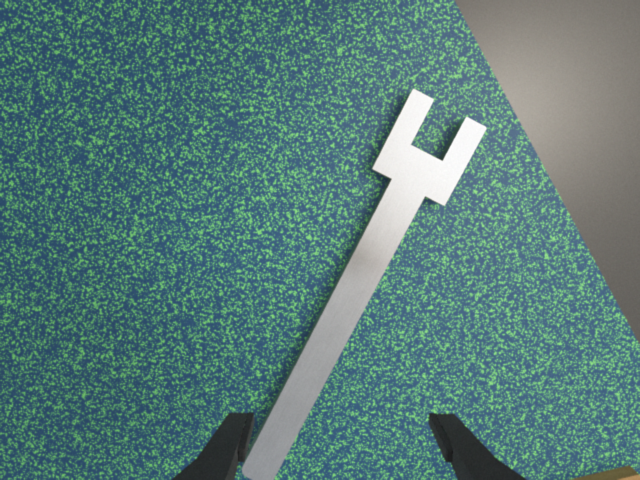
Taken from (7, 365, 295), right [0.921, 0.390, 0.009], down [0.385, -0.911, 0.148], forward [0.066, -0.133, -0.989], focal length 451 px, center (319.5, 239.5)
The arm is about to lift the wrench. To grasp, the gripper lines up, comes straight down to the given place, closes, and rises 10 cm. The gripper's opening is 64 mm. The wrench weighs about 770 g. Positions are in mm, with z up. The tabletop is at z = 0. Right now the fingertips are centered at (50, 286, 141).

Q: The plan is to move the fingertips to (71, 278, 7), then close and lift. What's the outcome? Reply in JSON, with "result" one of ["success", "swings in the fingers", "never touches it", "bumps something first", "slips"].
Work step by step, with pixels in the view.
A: Open fingertips: (305, 330) and (401, 331)
Their height above the table: 7 mm
Way in: clear.
The fingers overlap it by 7 mm from their tips.
Width at the pads: 26 mm
Once gripped, the pads press on it about 20° from head-on.
Weight: about 770 g
Center of mass: (354, 285), 34 mm horizontally from the middle of where it's gripped
That's more twist than the pads can resist.
Answer: {"result": "swings in the fingers"}

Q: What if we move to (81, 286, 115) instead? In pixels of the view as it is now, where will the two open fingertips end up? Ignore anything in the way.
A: (329, 410) and (478, 411)

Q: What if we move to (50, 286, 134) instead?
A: (257, 407) and (423, 407)
